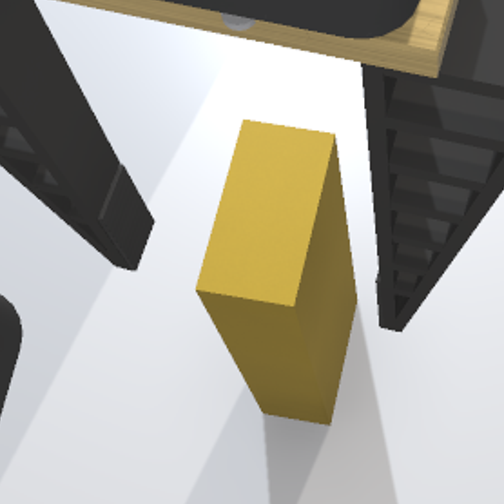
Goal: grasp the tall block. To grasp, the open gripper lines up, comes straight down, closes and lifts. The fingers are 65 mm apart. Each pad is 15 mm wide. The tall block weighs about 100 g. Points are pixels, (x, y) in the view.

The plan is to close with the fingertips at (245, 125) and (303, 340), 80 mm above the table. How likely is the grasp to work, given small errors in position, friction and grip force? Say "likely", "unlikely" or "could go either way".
could go either way
